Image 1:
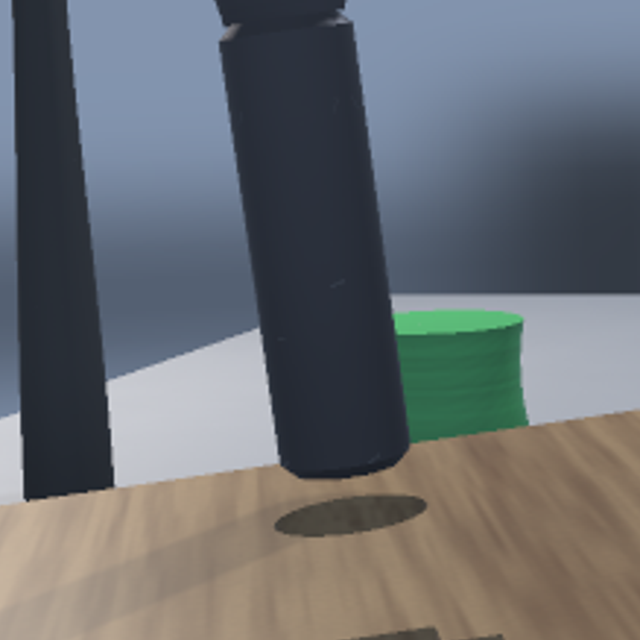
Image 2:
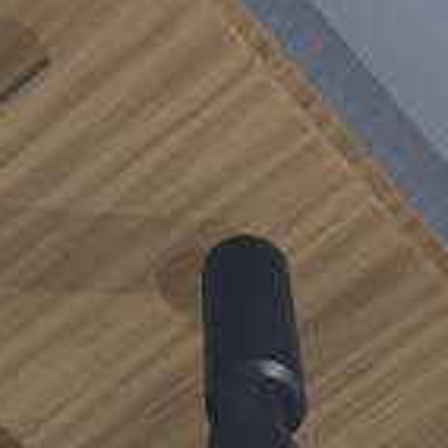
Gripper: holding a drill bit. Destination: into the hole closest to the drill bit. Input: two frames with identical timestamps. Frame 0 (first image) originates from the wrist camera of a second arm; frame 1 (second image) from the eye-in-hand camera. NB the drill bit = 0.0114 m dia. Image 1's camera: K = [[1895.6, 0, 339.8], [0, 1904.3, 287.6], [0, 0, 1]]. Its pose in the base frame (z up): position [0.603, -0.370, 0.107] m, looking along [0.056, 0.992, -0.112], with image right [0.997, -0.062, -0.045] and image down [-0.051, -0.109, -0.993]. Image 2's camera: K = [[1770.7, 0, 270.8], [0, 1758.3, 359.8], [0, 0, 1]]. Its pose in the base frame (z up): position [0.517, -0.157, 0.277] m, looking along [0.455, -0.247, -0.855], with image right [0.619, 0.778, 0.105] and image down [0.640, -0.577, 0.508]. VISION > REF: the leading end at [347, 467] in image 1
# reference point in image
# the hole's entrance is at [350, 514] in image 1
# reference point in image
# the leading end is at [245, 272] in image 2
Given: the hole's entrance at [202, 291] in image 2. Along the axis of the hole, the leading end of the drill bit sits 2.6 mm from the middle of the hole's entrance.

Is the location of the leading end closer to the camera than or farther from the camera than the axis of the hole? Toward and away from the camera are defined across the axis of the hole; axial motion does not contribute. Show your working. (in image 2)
Image 2: leading end at [245, 272], hole at [202, 291]
Image 1: leading end at [347, 467], hole at [350, 514]
Let g be the gap along the axis, d the offset away from image 2's camera, and s the offset to the right in image 2
s ≈ 5.7 mm
In image 2 it looks -2.4 mm out along the axis: 0.41 g + 0.91 d - 0.03 s = -2.4
In image 1 it looks 4.1 mm out along the axis: 0.97 g - 0.13 d + 0.19 s = 4.1
Solving: g = 2.6 mm, d = -3.6 mm
=> Closer
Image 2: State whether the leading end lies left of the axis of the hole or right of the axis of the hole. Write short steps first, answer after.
Leading end at [245, 272], hole at [202, 291]
Gap along the axis ≈ 2.6 mm
Pushed straight in, it lands at [244, 264]
Its miss has a component of 43.5 px right
Scale that way ≈ 7.59 px/mm
Offset = 43.5 / 7.59 = 5.7 mm
=> Right
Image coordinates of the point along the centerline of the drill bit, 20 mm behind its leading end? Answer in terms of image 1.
[314, 236]
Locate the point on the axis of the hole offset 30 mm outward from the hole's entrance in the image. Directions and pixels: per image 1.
[299, 153]
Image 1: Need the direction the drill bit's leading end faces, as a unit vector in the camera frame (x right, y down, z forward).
[0.14, 0.98, 0.12]
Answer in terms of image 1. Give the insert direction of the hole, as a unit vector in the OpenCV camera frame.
[0.14, 0.98, 0.12]
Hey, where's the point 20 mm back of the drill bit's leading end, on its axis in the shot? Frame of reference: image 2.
[250, 338]
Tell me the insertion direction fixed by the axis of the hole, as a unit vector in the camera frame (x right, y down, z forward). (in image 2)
[-0.05, -0.45, 0.89]
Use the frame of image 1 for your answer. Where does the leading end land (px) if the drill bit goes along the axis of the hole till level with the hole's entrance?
[351, 496]
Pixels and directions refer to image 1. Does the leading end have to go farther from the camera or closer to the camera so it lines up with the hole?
Closer
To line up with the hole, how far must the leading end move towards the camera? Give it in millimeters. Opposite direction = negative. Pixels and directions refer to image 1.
6.8
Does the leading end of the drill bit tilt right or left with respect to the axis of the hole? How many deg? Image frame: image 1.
0°
